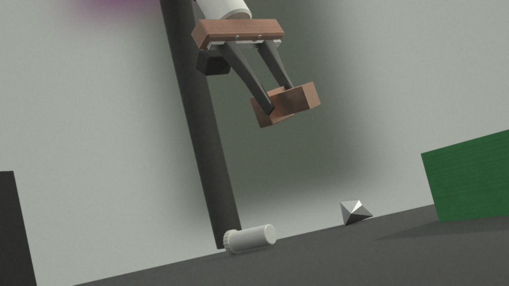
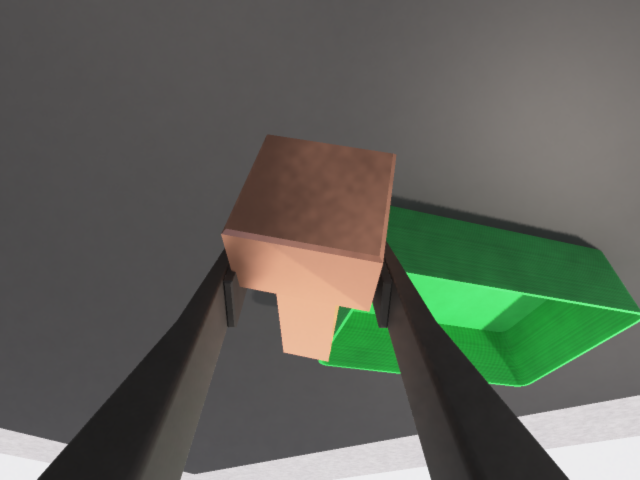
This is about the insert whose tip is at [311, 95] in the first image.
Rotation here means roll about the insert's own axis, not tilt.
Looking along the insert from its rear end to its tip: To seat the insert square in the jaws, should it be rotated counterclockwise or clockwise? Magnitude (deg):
12.0° counterclockwise
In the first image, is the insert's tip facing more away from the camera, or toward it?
Toward
